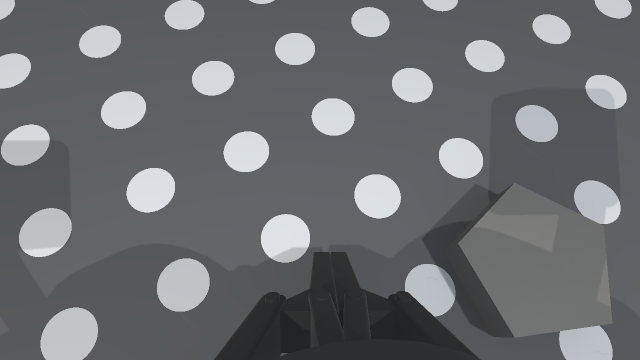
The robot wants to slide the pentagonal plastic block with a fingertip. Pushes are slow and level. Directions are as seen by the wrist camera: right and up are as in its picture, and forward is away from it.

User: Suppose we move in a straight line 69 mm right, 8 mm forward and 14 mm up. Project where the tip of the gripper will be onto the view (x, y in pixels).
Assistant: [486, 232]

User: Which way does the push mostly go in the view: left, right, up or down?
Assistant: right

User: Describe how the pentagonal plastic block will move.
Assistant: It slides, and turns clockwise by about 15° (seen from above).
